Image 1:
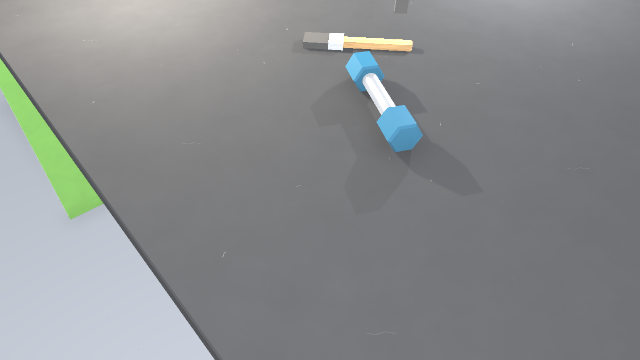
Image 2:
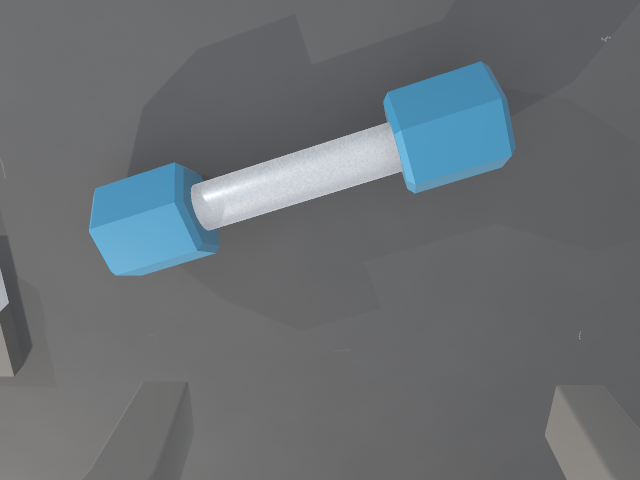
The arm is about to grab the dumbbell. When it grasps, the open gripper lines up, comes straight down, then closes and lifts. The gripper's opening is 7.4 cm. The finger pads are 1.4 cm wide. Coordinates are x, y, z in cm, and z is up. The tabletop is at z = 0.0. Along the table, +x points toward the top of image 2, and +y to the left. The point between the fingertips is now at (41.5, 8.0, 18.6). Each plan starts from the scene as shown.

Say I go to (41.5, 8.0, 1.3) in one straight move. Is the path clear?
No.

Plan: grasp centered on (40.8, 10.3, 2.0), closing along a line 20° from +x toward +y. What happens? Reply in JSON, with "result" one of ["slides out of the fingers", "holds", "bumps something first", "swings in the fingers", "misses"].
{"result": "holds"}

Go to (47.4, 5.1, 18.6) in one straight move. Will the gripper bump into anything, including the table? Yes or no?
No

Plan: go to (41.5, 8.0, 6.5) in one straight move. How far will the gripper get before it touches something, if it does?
All the way

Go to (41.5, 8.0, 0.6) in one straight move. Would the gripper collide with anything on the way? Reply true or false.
true
